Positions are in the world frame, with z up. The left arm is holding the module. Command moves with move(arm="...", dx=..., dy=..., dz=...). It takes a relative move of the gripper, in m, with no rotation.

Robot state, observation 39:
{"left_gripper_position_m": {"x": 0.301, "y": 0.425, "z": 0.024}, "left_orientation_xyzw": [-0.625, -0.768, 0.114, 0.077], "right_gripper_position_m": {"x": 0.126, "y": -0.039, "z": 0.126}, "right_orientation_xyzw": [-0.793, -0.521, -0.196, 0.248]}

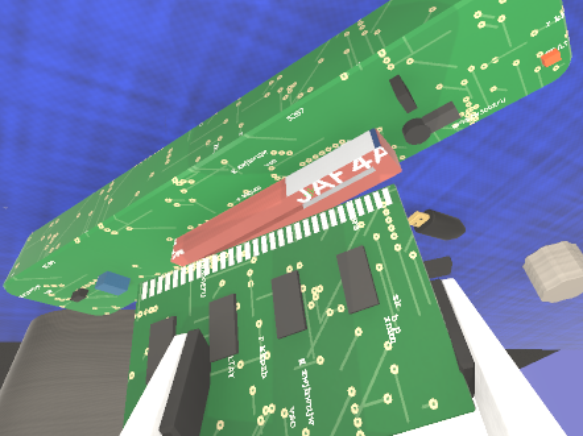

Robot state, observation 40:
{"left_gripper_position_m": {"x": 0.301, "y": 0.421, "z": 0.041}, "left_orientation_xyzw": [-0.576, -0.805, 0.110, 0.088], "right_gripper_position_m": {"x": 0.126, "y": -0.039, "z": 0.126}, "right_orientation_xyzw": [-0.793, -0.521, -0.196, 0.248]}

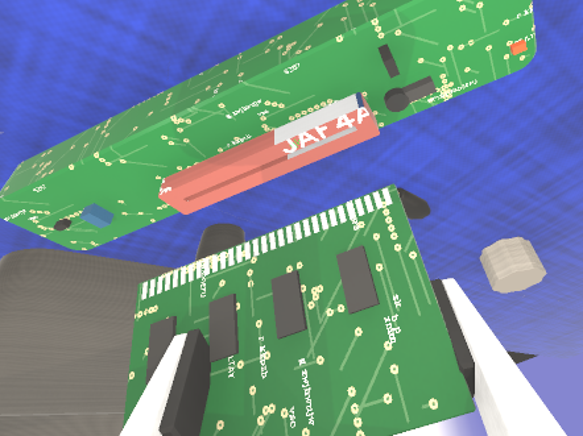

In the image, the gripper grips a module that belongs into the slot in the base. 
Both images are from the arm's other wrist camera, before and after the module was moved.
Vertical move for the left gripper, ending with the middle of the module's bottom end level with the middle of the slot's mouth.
move(arm="left", dx=0.000, dy=0.000, dz=-0.035)

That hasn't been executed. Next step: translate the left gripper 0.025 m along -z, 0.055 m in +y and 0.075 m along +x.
move(arm="left", dx=0.075, dy=0.055, dz=-0.025)
